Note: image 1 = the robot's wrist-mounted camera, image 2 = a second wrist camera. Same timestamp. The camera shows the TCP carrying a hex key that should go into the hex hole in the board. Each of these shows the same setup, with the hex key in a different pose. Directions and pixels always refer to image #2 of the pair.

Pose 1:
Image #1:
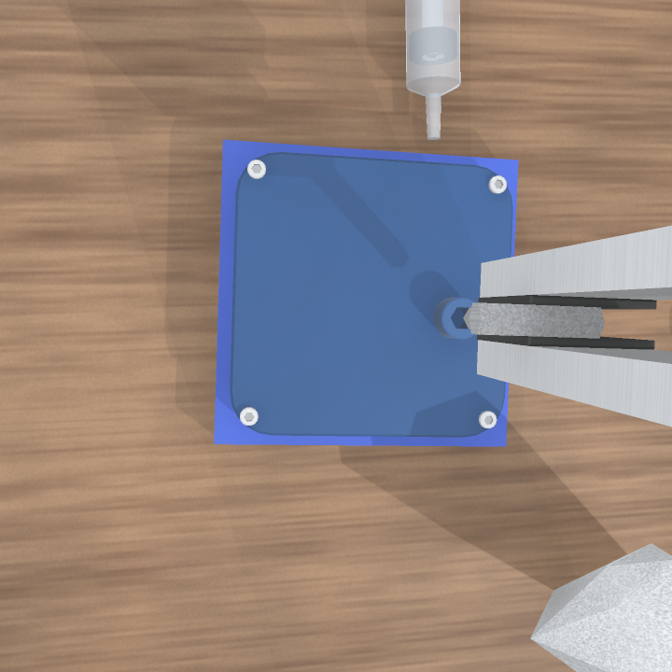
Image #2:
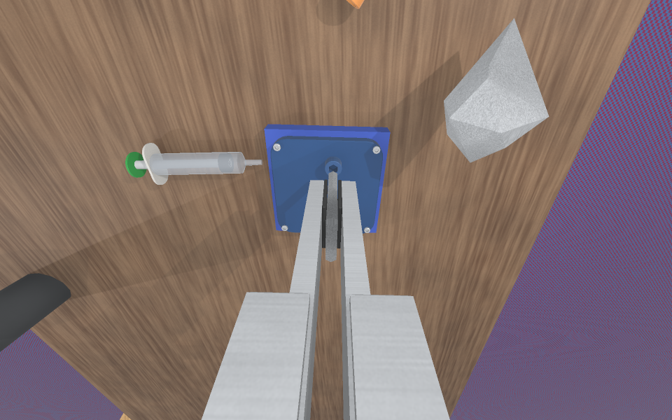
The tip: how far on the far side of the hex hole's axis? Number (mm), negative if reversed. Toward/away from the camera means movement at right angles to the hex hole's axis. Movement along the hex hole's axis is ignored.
0.0
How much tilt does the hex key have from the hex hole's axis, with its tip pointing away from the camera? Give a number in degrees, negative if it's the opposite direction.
0
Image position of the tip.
(333, 175)
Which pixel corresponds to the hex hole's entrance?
(333, 169)

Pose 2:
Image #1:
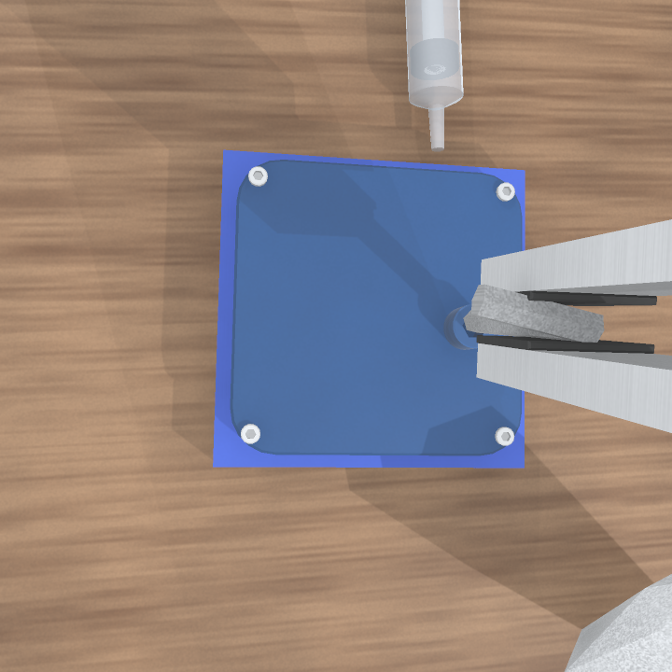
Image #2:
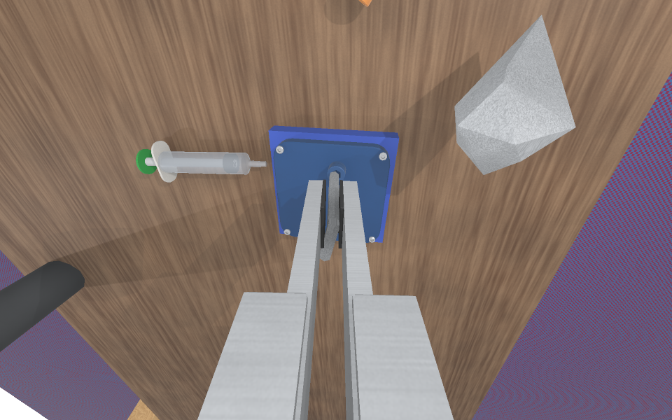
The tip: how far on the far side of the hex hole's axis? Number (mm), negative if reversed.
0.6
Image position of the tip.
(334, 175)
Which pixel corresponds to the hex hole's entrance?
(336, 174)

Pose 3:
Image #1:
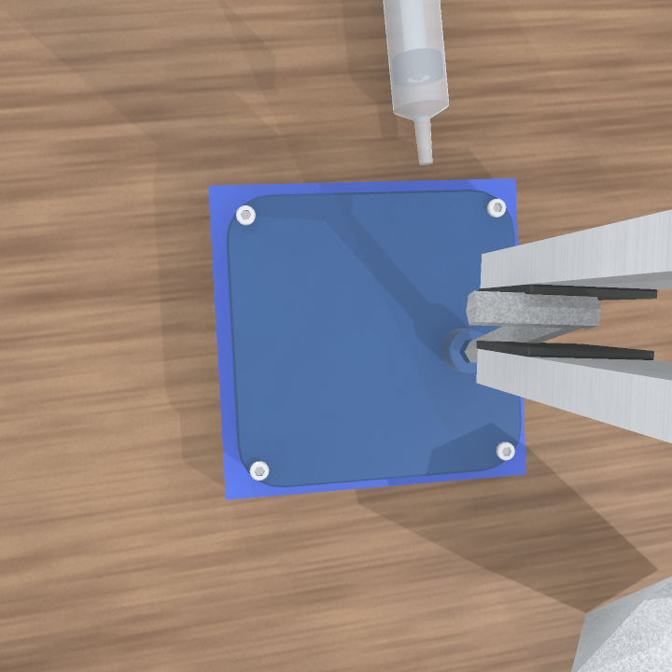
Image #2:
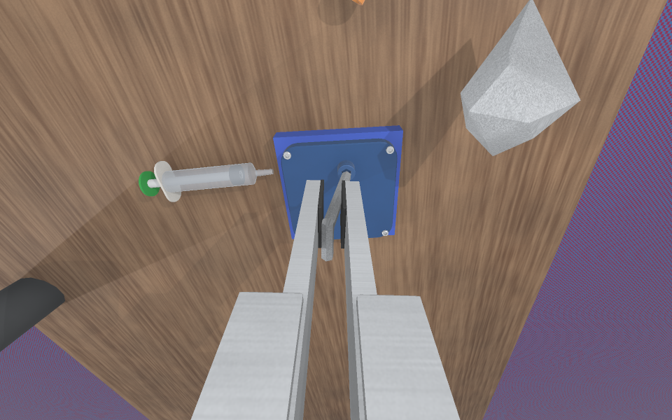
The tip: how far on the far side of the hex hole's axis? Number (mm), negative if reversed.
-0.1
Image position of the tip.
(346, 175)
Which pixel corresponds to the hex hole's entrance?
(346, 173)

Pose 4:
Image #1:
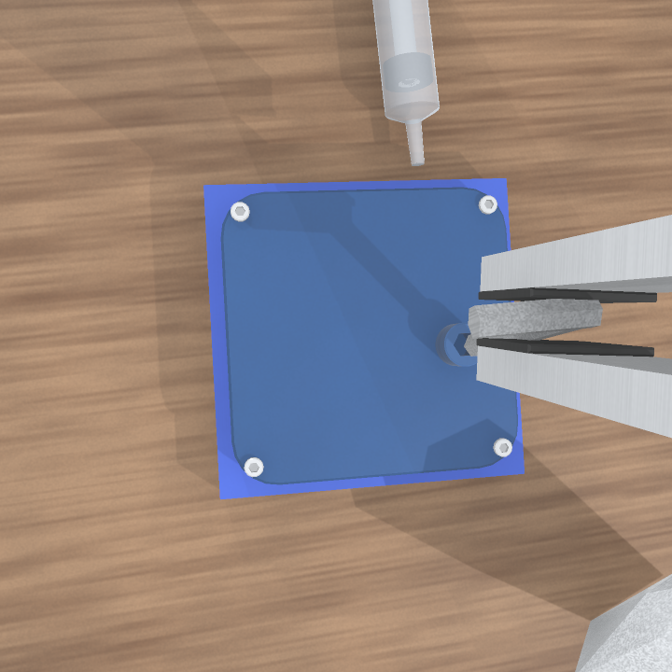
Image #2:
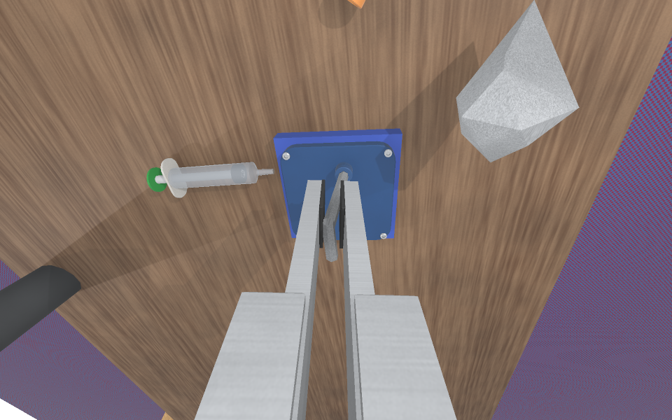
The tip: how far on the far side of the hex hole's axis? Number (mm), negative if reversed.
-1.5
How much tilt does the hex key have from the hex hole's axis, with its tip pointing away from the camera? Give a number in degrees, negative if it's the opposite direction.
-1
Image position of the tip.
(343, 175)
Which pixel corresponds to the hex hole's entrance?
(343, 175)
